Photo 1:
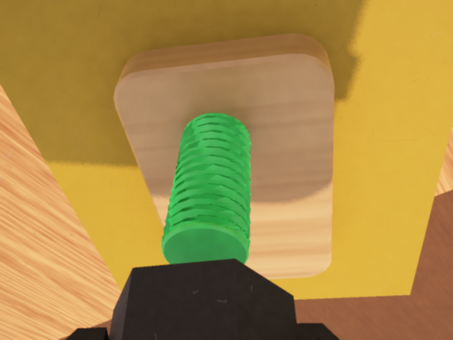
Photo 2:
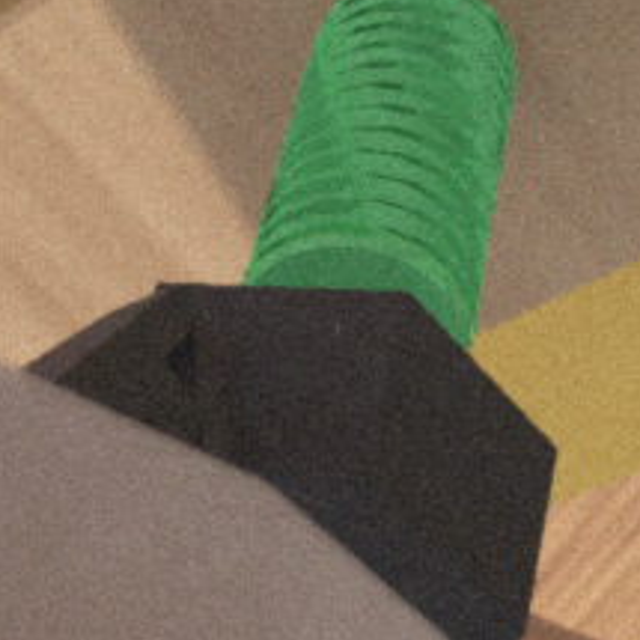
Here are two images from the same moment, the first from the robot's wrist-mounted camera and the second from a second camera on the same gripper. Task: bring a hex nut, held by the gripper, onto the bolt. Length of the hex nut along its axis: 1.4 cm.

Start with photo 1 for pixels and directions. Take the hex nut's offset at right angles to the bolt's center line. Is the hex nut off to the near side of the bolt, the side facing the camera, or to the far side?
far
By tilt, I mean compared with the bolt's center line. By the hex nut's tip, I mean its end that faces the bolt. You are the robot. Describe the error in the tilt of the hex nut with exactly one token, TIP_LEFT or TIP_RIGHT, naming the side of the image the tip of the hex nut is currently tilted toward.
TIP_LEFT
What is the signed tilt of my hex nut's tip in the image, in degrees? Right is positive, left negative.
-4°
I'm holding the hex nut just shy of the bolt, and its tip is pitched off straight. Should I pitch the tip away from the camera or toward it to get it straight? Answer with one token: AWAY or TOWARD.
AWAY
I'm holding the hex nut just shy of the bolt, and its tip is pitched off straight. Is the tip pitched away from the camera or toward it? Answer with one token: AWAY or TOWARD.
TOWARD
